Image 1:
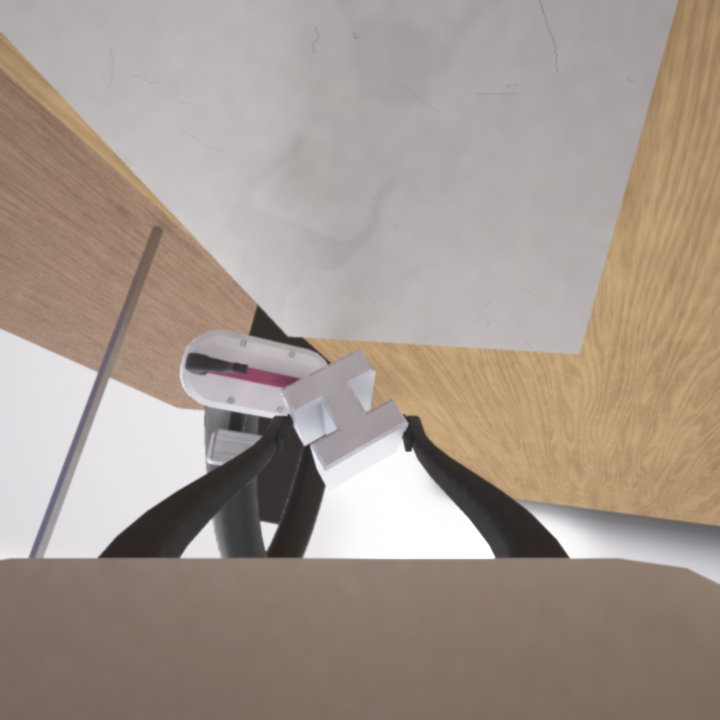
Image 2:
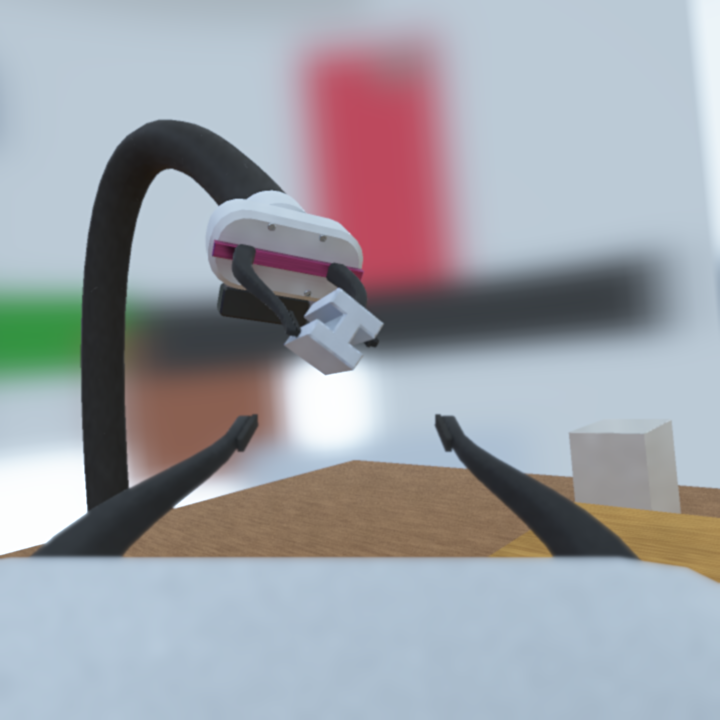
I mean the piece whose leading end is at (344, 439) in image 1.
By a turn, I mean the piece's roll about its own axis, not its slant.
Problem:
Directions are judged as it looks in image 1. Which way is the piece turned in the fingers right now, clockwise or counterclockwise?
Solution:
Counterclockwise
